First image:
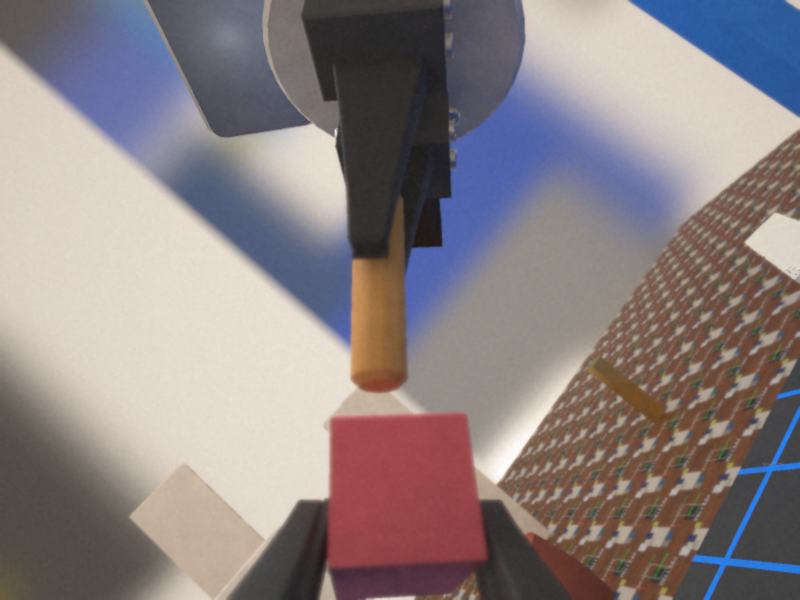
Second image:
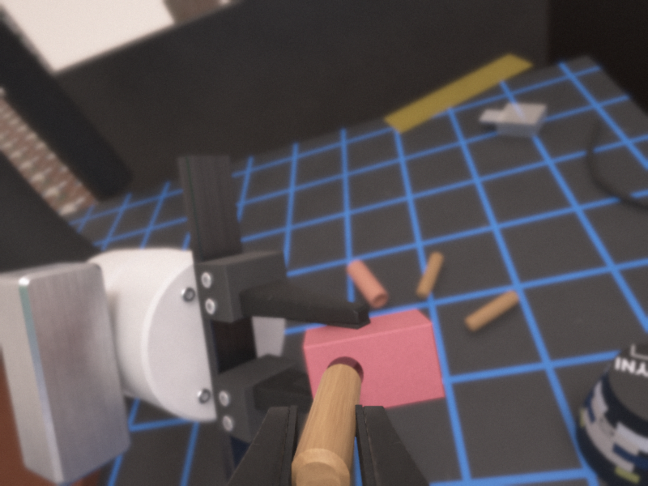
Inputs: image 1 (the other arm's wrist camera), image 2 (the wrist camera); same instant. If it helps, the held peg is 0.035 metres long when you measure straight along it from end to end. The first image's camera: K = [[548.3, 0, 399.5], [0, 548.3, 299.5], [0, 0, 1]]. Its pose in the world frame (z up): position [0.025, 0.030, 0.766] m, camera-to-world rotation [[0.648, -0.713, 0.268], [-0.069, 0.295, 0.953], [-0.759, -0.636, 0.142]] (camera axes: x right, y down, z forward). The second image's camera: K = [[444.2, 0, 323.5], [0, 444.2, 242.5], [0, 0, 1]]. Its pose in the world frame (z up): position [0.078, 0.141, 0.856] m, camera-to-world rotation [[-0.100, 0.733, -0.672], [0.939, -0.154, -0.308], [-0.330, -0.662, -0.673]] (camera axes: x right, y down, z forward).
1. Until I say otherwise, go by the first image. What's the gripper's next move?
Tilt the held peg's rear end 2.2° left and 7.8° away from the camera, pivoting on its tip. Move the held peg 1.3 mm right and 0.9 mm away from the camera. Then push it straight in.
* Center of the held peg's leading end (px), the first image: (379, 386)
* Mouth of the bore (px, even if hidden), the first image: (390, 436)
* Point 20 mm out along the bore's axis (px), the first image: (384, 317)
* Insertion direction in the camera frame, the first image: [0.06, 0.82, -0.57]
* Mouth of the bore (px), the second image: (344, 375)
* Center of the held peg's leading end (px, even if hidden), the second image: (341, 381)
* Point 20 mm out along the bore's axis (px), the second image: (349, 411)
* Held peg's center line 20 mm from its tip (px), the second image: (330, 428)
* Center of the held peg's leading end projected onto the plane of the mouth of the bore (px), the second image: (340, 370)
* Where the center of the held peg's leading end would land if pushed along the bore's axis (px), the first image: (381, 434)
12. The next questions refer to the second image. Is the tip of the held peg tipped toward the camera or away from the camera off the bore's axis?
Toward
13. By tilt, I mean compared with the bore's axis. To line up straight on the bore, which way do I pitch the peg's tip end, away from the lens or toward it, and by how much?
Away from the lens, 2.2°
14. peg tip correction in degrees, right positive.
-7.8
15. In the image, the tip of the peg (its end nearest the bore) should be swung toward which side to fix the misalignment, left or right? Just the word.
left
